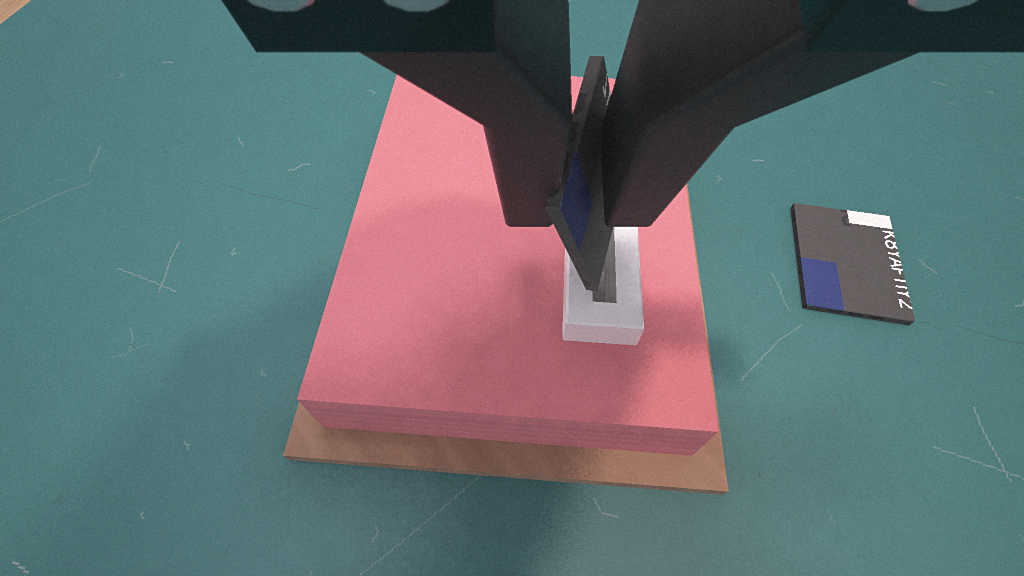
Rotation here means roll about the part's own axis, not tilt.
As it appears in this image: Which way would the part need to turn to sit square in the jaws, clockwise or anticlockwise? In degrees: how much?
anticlockwise, 17°
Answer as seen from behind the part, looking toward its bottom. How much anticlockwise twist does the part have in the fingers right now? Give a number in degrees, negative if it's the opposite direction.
-17
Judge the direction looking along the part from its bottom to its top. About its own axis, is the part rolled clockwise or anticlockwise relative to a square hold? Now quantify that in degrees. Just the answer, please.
anticlockwise, 17°
